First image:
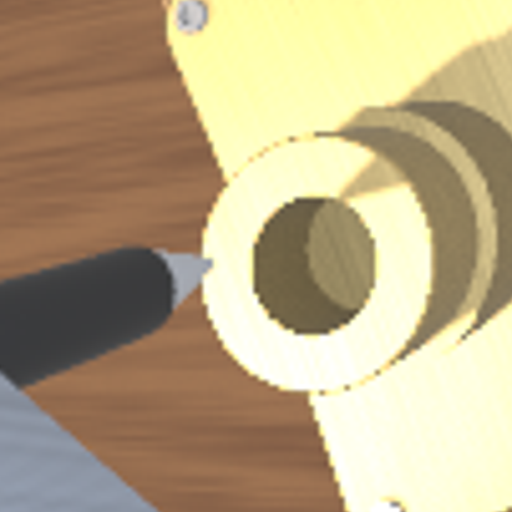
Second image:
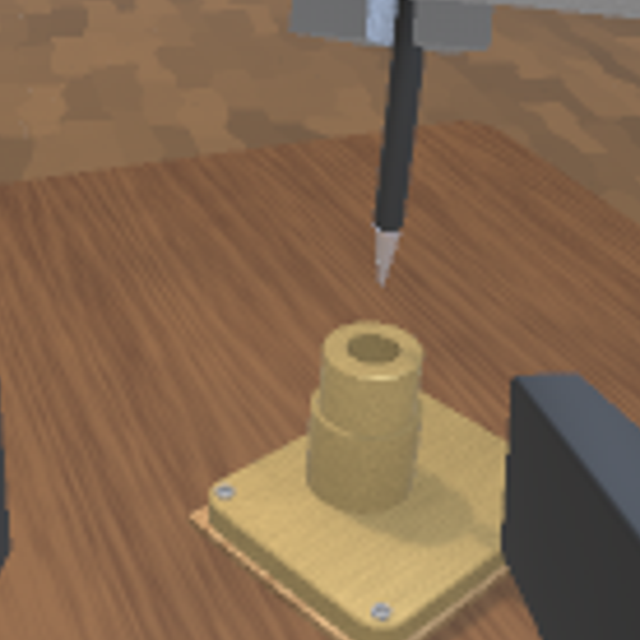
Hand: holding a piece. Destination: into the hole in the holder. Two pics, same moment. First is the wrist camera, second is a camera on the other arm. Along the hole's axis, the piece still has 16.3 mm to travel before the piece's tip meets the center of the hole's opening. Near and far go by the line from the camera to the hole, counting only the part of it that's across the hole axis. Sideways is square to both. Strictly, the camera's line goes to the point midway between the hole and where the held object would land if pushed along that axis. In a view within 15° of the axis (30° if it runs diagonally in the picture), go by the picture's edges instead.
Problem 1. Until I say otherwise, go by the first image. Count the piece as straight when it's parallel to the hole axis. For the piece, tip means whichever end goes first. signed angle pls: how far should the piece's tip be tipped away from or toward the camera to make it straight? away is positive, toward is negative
-4°

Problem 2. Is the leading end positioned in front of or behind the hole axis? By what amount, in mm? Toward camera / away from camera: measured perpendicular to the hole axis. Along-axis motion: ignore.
3.3 mm behind

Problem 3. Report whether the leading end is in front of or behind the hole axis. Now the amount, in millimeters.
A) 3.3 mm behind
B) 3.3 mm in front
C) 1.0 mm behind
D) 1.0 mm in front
A

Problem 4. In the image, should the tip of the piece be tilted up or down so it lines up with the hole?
down
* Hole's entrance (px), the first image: (312, 266)
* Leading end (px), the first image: (209, 263)
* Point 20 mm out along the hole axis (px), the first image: (233, 293)
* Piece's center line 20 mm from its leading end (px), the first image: (122, 296)
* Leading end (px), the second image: (380, 284)
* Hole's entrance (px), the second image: (373, 348)
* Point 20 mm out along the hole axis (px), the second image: (380, 280)
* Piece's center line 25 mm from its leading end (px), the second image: (391, 197)
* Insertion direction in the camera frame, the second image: [-0.04, 0.89, 0.45]
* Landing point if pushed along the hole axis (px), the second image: (375, 338)
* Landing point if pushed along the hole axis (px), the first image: (275, 244)

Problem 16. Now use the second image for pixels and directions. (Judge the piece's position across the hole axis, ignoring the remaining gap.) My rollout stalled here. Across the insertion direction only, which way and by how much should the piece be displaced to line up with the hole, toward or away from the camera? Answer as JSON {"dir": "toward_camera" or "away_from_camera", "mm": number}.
{"dir": "toward_camera", "mm": 4.6}

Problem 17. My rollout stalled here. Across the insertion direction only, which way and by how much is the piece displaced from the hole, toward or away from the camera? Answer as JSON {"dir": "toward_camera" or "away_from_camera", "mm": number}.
{"dir": "away_from_camera", "mm": 4.6}
